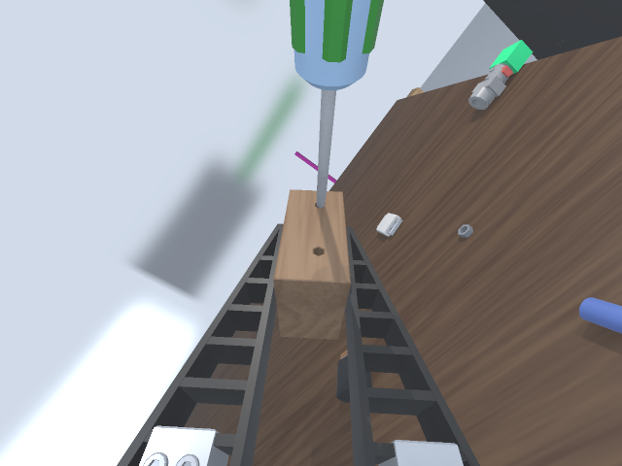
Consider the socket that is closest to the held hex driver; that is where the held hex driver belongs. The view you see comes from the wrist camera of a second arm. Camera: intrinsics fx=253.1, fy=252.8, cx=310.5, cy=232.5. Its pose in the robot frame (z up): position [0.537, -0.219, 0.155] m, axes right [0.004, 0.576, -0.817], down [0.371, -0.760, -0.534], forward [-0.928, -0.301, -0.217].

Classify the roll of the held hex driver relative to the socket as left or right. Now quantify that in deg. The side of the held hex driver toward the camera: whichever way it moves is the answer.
Can't tell exactly from this view: probably between 37 degrees left and 6 degrees right. I'd look again from closer, or from another side.

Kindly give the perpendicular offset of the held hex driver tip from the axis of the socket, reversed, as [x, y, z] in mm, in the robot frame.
[-1.2, 0.2, 0.5]

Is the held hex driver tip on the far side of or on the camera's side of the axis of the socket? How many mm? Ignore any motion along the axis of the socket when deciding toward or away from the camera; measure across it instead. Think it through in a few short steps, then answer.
Leading end at (320, 204), socket at (320, 204)
Gap along the axis ≈ 1.0 mm
Pushed straight in, it lands at (320, 206)
Its miss has a component of 1.3 px towards the camera
Scale that way ≈ 1.07 px/mm
Offset = 1.3 / 1.07 = 1.2 mm
Answer: camera's side, 1.2 mm

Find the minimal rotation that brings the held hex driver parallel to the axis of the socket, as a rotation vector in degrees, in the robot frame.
[-1, -10, 15]

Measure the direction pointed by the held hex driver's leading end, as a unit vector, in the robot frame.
[-0.63, -0.64, -0.44]

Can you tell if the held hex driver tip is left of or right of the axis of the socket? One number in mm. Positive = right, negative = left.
0.4

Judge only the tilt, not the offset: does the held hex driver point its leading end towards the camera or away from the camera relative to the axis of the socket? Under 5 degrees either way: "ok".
away

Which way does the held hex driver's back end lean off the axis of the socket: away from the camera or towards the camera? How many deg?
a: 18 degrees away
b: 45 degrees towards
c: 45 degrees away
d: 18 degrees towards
d
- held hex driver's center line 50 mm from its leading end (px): (326, 129)
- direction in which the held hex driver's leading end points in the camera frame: [-0.01, 0.49, 0.87]
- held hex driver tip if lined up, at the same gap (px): (320, 203)
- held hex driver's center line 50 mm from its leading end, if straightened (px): (326, 109)
